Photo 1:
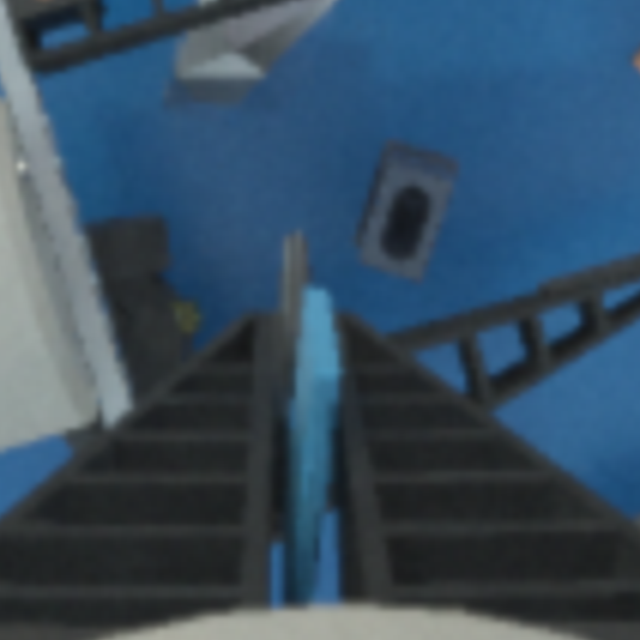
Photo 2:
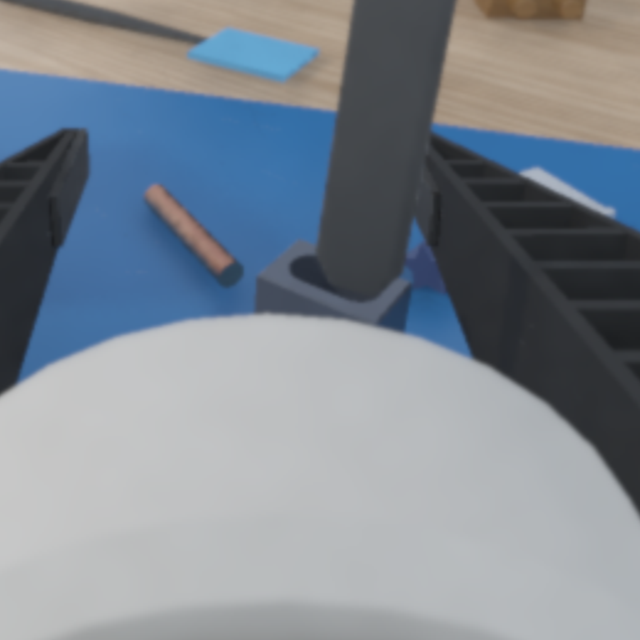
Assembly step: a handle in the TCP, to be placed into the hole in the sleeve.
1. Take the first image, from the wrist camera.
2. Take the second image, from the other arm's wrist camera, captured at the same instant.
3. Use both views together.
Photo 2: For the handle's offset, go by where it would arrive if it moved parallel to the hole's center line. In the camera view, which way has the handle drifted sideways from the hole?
To the right
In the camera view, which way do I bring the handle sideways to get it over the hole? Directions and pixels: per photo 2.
To the left
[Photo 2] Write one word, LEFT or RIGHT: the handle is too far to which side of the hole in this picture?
RIGHT
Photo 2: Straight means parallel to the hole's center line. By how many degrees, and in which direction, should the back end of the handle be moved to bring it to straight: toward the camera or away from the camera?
5°, toward the camera
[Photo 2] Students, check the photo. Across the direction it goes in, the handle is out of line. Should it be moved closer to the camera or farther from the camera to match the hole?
Farther
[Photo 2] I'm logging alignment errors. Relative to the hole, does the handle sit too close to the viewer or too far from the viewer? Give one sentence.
It sits too close to the viewer.
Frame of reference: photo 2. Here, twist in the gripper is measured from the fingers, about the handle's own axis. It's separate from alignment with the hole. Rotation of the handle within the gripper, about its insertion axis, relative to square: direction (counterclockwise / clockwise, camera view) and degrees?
clockwise, 6°
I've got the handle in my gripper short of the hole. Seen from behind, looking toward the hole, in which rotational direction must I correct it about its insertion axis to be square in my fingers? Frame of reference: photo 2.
Counter-clockwise
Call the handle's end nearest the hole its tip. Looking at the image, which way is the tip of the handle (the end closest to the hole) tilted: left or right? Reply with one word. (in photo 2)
left
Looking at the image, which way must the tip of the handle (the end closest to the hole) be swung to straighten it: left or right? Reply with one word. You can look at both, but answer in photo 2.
right
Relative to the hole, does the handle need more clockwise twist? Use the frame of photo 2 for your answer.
Yes.
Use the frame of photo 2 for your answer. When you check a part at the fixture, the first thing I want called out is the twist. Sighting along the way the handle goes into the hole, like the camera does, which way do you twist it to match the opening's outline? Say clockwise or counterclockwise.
clockwise
